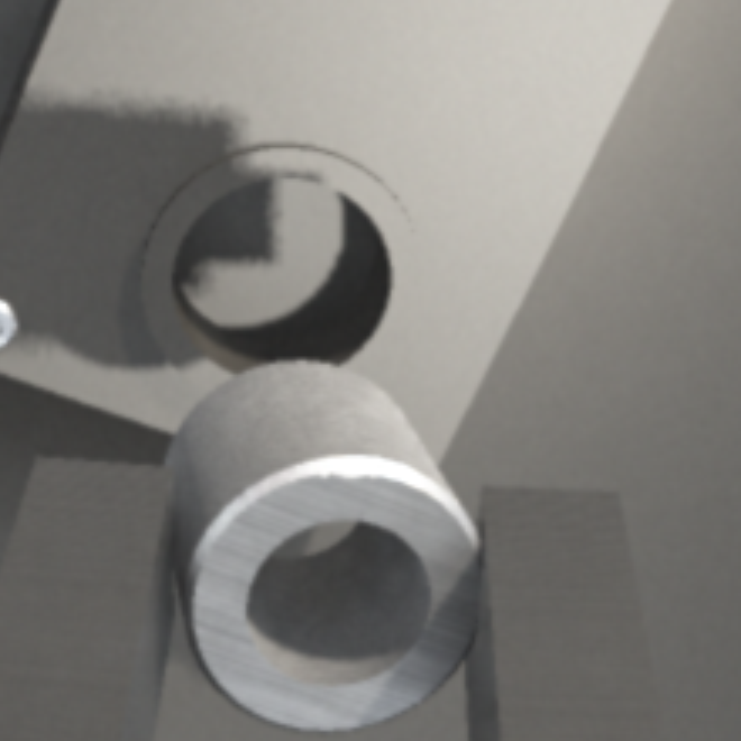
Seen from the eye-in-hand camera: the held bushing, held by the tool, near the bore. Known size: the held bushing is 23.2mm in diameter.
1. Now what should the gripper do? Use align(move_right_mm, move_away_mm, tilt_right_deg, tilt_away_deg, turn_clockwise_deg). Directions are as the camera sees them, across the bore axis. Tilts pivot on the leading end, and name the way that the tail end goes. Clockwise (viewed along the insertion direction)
align(2.9, -4.1, -4, 6, 0)
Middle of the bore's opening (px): [282, 283]
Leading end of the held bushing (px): [293, 486]
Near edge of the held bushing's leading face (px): [266, 364]
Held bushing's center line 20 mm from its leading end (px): [331, 583]
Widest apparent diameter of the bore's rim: 221 px
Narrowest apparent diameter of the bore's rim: 203 px
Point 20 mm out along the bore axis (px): [299, 361]
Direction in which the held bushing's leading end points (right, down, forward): [-0.18, -0.21, 0.96]
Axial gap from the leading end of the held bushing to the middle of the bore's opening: 36.2 mm
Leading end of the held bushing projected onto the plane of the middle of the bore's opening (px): [263, 323]
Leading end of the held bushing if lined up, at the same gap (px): [317, 439]
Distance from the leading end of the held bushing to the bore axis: 5.0 mm
